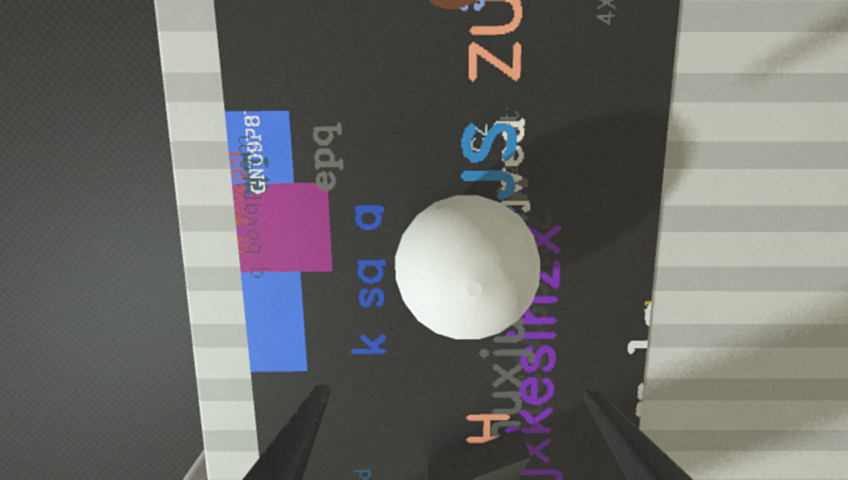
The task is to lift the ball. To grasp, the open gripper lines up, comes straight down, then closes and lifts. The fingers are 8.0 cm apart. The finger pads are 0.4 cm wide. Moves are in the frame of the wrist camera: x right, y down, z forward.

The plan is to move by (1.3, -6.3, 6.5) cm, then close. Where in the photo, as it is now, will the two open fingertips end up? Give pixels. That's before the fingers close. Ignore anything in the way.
(386, 205) and (563, 209)

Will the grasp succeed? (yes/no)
no

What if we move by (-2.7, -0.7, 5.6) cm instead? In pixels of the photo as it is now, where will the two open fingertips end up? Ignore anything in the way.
(293, 331) and (478, 335)
